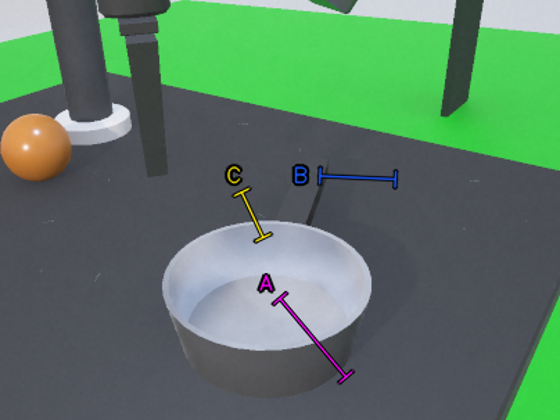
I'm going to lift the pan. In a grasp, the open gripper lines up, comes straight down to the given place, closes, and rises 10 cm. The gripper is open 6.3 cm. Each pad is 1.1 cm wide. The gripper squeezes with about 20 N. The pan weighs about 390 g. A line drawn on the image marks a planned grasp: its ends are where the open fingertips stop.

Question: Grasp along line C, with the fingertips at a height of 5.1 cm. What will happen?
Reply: The fingers miss it, and close on air.
